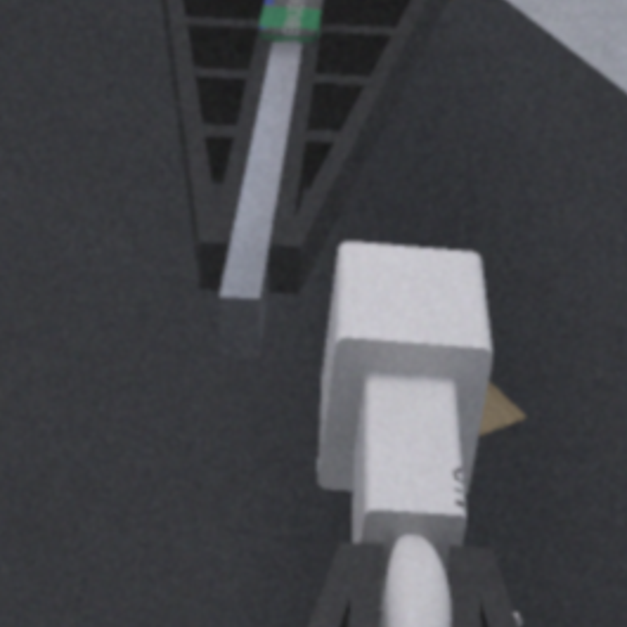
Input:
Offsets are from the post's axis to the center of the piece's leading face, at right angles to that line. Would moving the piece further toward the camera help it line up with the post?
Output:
No
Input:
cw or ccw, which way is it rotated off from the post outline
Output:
cw
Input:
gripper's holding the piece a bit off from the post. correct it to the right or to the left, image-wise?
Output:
to the left
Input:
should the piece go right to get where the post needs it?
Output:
no
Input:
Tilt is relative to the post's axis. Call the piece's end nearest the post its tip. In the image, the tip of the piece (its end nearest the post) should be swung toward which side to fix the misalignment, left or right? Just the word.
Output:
right
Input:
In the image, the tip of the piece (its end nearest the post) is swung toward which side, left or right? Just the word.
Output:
left
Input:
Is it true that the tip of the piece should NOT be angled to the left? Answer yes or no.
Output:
yes
